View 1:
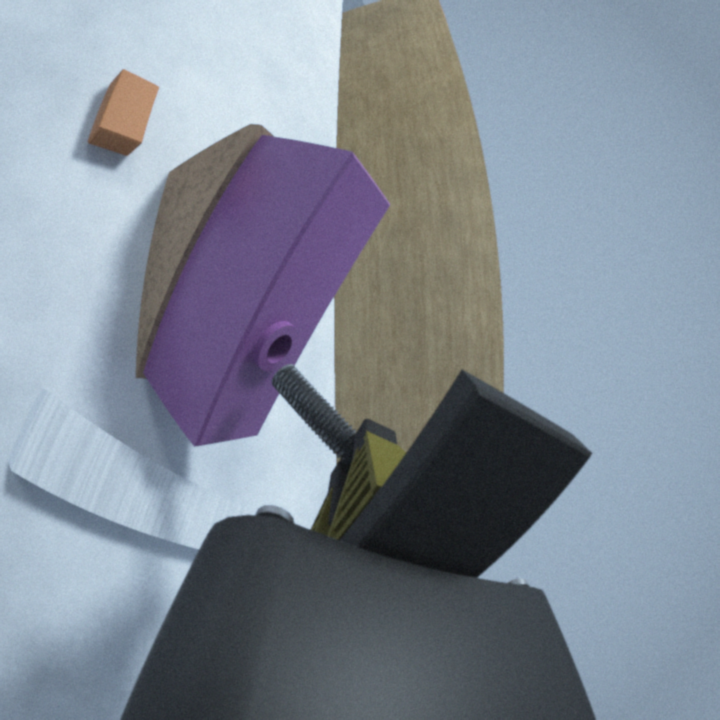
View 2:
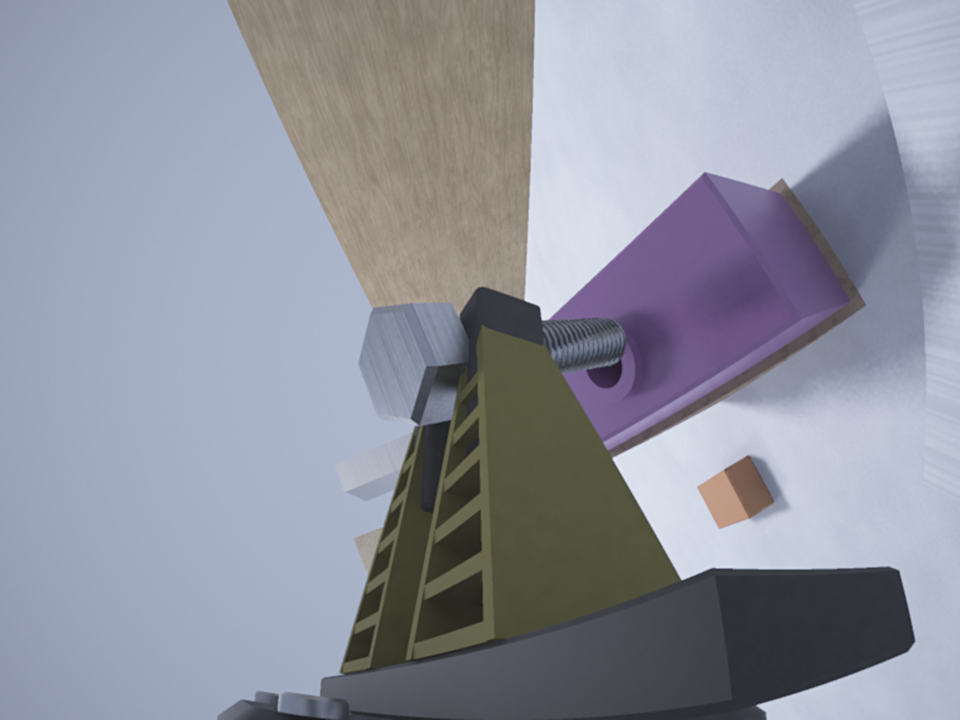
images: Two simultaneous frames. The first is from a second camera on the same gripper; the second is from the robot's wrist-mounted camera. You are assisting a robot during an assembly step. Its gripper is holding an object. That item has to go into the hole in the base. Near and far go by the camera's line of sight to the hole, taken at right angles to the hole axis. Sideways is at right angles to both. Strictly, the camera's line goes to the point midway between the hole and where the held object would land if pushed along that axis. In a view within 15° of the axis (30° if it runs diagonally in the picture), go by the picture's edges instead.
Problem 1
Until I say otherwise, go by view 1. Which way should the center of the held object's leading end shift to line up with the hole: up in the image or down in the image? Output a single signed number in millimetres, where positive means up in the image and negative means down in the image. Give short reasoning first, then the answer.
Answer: Tip at (282, 374), hole at (279, 349)
Gap along the axis ≈ 4.1 mm
Pushed straight in, it lands at (274, 367)
Its miss has a component of 17.6 px down in the image
Scale that way ≈ 3.09 px/mm
Offset = 17.6 / 3.09 = 5.7 mm
=> +5.7
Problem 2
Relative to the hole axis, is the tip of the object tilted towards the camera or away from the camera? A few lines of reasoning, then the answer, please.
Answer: Tip at (282, 374)
30 mm back along its center line: (345, 443)
If it were straight, that would be at (352, 432)
The difference has a component of 1.6 px away from the camera
At about 0.9 px/mm, that's 1.6 / 0.9 = 1.8 mm
Its back end leans asin(1.8 / 30) = 3° that way, so its tip points towards the camera
=> Towards
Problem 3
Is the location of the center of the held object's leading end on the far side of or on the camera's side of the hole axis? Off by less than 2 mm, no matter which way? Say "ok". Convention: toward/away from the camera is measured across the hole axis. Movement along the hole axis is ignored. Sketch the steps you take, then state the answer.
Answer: View 1: tip at (282, 374), hole at (279, 349)
View 2: tip at (606, 341), hole at (603, 364)
Let g be the gap along the axis, d the offset away from view 1's camera, and s the offset downward in view 1
s ≈ 5.7 mm
In view 1 it looks 5.9 mm out along the axis: 0.83 g + 0.56 d - 0.02 s = 5.9
In view 2 it looks -4.4 mm across the axis (down is positive): -1.0 d + 0.07 s = -4.4
Solving: g = 4.0 mm, d = 4.8 mm
=> Far side
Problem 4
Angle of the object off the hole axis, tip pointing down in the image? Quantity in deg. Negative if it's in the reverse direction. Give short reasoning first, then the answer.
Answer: Tip at (282, 374)
30 mm back along its center line: (345, 443)
If it were straight, that would be at (352, 432)
The difference has a component of 12.8 px down in the image
At about 3.43 px/mm, that's 12.8 / 3.43 = 3.7 mm
Its back end leans asin(3.7 / 30) = 7° that way, so its tip points up in the image
=> -7
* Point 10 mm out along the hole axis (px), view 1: (301, 366)
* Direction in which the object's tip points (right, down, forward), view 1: [-0.69, -0.65, 0.33]
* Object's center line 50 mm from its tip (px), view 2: (405, 363)
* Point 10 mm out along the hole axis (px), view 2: (572, 373)
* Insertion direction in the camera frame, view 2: [0.79, -0.16, 0.60]
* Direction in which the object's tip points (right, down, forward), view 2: [0.72, -0.08, 0.69]
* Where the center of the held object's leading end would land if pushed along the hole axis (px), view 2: (618, 338)
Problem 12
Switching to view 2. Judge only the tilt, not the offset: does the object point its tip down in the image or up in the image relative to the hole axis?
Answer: Down
